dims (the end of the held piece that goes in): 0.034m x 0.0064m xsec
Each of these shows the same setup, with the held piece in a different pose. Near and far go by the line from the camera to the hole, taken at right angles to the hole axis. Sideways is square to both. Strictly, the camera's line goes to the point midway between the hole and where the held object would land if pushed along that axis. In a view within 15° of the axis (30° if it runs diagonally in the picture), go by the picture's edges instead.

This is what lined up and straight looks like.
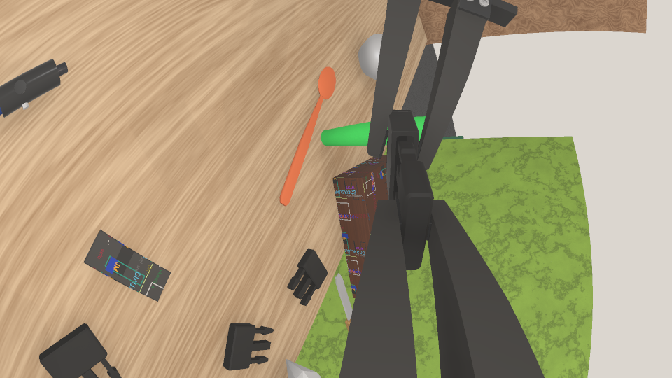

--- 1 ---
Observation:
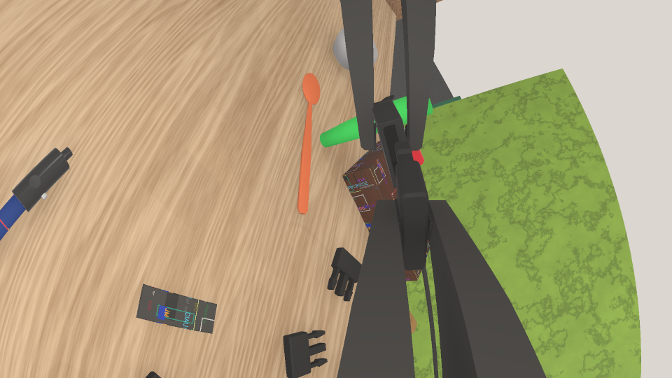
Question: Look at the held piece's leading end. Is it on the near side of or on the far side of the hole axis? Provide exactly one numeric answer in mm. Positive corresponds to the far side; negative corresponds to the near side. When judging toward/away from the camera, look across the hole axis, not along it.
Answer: 0.1

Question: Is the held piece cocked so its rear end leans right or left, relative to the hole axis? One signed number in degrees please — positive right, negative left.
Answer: -6

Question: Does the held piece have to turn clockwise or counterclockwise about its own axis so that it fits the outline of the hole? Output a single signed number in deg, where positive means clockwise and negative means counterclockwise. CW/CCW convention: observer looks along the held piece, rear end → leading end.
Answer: -8

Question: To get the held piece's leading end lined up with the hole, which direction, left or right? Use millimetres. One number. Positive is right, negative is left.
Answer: 0.1

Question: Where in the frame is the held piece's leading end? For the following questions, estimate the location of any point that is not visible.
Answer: [403, 170]

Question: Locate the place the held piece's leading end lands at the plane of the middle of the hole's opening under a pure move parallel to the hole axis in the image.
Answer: [398, 156]

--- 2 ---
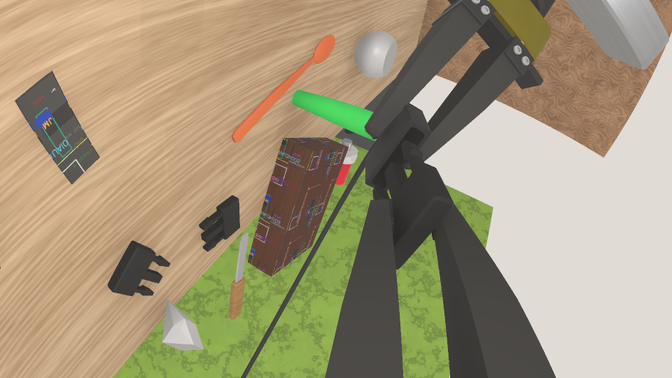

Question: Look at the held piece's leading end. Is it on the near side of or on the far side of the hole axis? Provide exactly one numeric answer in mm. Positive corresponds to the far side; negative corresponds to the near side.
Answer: 2.5

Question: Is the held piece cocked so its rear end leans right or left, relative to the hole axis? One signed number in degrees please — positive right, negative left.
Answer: 7

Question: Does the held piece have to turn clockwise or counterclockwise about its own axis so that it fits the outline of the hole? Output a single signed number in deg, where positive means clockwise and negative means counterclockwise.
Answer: 4

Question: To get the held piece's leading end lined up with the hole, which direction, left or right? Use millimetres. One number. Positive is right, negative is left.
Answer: 2.4

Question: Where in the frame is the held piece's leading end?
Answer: [393, 168]

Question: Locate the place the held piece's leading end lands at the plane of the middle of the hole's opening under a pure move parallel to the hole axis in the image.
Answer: [392, 164]

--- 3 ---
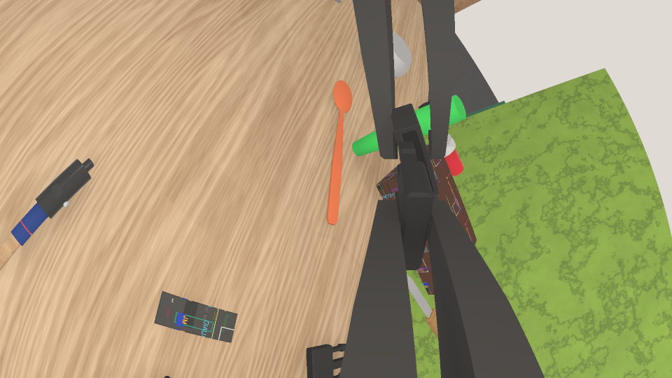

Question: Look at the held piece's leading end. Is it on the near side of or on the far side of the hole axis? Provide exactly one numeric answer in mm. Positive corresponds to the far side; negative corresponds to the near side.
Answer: 1.2

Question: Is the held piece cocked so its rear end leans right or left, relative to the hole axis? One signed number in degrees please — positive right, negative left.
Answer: 0

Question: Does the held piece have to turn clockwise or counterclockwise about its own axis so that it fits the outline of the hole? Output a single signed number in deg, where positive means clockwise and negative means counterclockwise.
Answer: -20

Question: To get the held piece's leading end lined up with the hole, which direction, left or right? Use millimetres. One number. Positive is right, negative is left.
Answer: 7.3

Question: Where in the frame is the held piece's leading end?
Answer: [403, 170]

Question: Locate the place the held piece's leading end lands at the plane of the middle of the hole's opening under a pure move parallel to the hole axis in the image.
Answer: [403, 170]

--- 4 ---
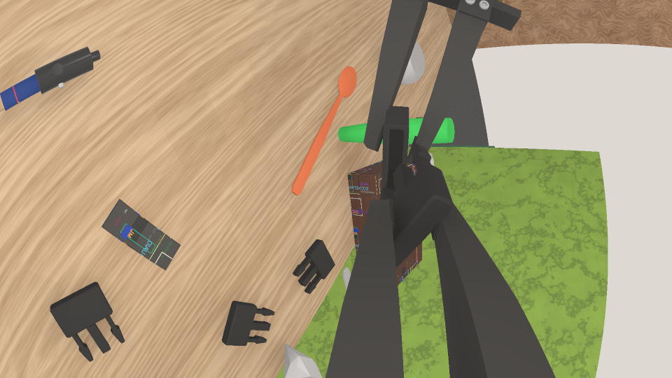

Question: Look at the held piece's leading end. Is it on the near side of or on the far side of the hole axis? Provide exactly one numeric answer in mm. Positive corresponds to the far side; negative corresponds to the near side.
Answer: -1.0

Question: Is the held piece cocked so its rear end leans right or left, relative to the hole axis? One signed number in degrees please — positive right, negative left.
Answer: 7

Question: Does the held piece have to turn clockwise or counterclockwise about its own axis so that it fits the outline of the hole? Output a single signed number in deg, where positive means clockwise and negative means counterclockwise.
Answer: -29

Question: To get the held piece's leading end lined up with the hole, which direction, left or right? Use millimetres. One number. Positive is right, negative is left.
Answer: -4.0

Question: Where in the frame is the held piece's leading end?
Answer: [402, 170]

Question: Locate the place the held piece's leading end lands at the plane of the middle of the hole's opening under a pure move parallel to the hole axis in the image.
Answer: [402, 161]

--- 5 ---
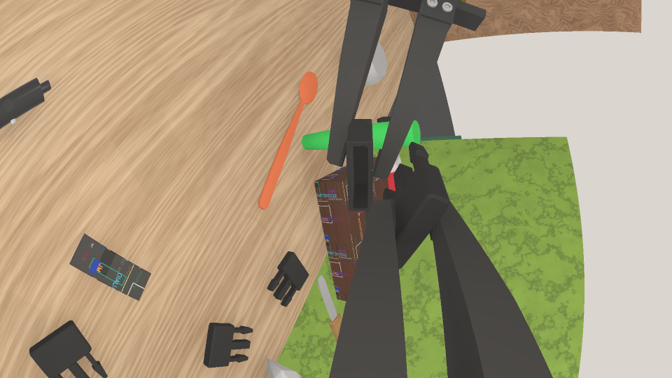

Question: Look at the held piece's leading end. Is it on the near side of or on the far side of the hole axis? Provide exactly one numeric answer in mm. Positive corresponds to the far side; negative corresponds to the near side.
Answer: -3.5

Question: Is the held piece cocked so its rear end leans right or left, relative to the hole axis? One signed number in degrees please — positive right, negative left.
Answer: 0

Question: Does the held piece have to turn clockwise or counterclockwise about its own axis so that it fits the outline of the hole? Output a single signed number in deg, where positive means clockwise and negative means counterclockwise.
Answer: -23

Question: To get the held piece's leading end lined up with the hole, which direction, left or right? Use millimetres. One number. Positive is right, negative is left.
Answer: -20.2

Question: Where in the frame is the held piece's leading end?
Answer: [402, 170]

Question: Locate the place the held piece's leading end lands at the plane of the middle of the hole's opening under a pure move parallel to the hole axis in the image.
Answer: [402, 170]

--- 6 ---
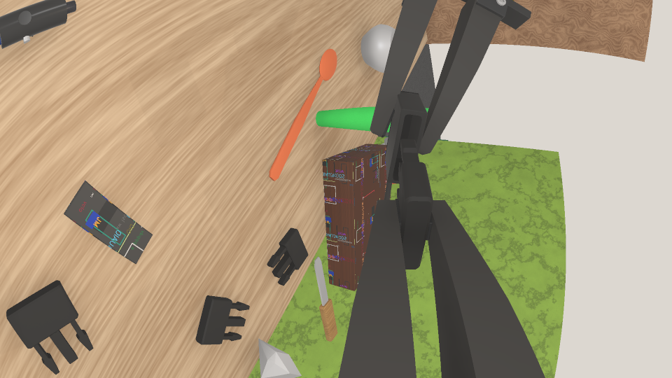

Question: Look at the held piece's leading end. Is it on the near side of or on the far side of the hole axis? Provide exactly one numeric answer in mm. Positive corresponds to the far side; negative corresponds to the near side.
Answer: 6.1

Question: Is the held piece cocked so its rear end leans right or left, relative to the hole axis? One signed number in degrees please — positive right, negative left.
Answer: -2

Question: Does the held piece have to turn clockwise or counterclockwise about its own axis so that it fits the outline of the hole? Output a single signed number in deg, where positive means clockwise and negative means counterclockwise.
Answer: 7

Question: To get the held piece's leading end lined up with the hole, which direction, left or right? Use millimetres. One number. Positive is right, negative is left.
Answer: 2.1

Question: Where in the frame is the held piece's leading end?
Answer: [405, 168]

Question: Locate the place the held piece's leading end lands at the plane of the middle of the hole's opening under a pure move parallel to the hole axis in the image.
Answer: [404, 161]

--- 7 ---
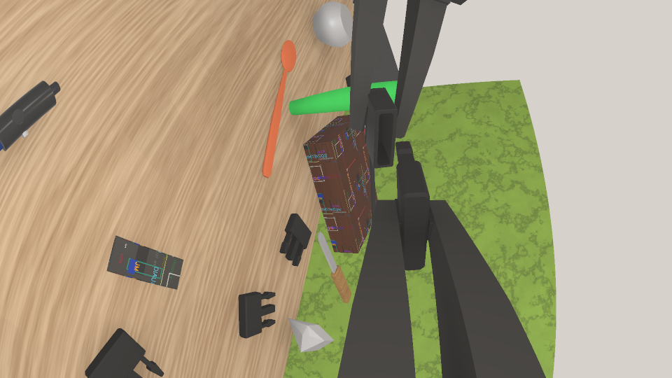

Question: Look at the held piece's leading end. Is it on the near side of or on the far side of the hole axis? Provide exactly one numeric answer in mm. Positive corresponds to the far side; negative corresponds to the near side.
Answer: -5.7

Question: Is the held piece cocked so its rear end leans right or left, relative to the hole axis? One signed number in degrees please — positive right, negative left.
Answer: -7

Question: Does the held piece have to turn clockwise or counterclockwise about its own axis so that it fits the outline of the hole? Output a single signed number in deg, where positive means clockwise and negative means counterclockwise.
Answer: 5

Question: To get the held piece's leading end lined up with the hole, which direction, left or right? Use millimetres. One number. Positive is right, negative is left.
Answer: -2.9

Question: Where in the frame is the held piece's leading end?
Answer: [403, 170]

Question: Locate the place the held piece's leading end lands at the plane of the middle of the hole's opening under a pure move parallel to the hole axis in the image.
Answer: [386, 131]
